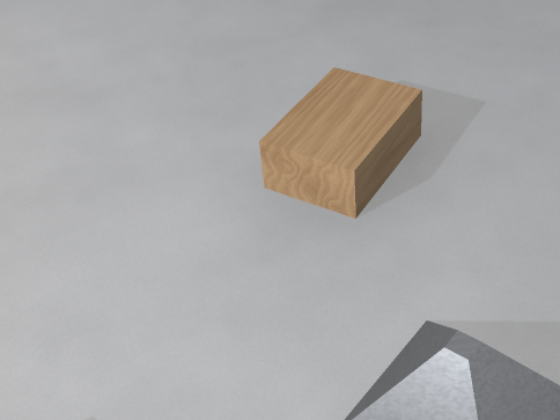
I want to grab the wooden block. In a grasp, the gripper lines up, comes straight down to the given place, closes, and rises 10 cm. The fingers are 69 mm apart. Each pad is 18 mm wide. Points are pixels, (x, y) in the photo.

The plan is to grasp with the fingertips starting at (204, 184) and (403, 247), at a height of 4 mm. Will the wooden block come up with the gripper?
No.
